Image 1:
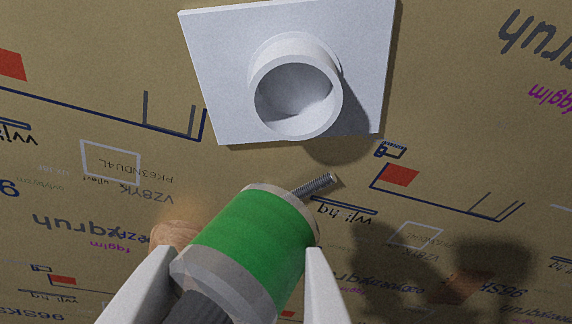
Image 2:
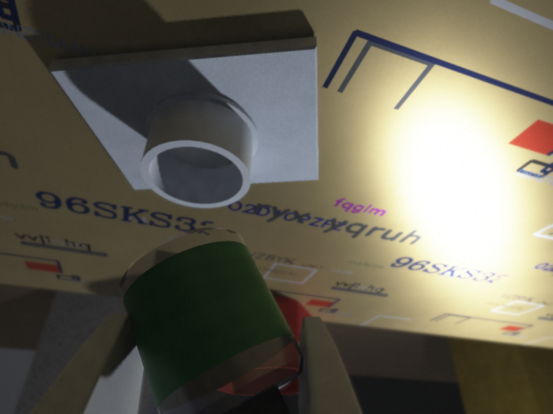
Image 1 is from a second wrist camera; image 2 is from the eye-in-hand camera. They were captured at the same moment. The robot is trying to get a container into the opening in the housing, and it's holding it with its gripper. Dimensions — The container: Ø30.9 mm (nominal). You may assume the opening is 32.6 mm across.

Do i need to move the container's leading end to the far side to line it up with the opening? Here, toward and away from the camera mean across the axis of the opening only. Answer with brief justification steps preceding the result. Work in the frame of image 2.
Image 2: leading end at [182, 260], opening at [196, 178]
Image 1: leading end at [279, 216], opening at [294, 102]
Let g be the gap along the axis, d the offset away from image 2's camera, and s the offset to the right in image 2
s ≈ -0.2 mm
In image 2 it looks 20.5 mm out along the axis: 0.8 g + 0.6 d = 20.5
In image 1 it looks 37.5 mm out along the axis: 0.48 g - 0.83 d - 0.29 s = 37.5
Solving: g = 41.5 mm, d = -21.1 mm
=> yes

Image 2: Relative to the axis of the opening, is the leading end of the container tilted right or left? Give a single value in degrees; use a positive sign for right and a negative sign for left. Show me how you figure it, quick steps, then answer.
Leading end at [182, 260]
30 mm back along its center line: [232, 379]
If it were straight, that would be at [160, 396]
The difference has a component of 69.1 px right
At about 4.91 px/mm, that's 69.1 / 4.91 = 14.1 mm
Its rear end leans asin(14.1 / 30) = 28° that way, so its leading end points left
=> -28
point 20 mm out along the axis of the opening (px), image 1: [296, 130]
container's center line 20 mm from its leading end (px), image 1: [245, 262]
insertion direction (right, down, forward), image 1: [0.00, -0.65, 0.76]
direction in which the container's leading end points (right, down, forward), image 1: [0.47, -0.52, 0.71]
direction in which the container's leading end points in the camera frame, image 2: [-0.46, -0.77, 0.44]
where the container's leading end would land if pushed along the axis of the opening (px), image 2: [202, 137]
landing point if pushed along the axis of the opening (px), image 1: [281, 143]
